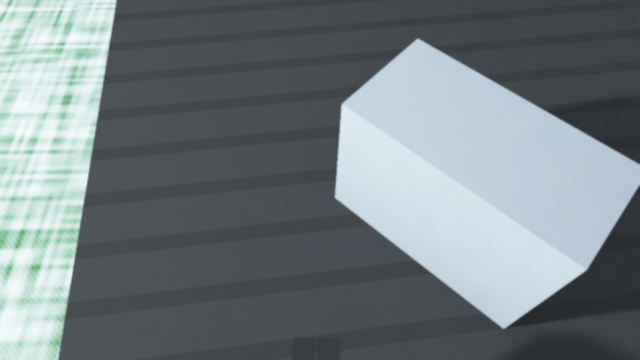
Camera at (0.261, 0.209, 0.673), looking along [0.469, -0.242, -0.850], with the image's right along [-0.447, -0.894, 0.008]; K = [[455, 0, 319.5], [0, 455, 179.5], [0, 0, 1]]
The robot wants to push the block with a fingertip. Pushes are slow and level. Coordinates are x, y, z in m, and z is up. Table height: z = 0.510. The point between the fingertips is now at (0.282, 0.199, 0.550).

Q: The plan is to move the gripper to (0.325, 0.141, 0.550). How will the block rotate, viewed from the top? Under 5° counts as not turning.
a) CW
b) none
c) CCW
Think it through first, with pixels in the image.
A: The push goes from (315, 355) to (416, 152).
In the image, it goes mostly up.
The center of mass is at (461, 186). Projected to the push's height, it's at (470, 169).
The push's line passes left of the center of mass.
Pushing up, left of the center of mass, turns it clockwise.
Answer: a

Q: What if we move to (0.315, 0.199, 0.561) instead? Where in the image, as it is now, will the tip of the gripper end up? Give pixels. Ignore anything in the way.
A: (261, 230)

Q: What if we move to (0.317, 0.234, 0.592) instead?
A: (78, 228)

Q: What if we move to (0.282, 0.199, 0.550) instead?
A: (315, 355)

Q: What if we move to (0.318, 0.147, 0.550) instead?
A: (413, 174)

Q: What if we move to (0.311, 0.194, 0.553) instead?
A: (285, 248)

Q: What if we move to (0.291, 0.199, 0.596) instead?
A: (292, 254)
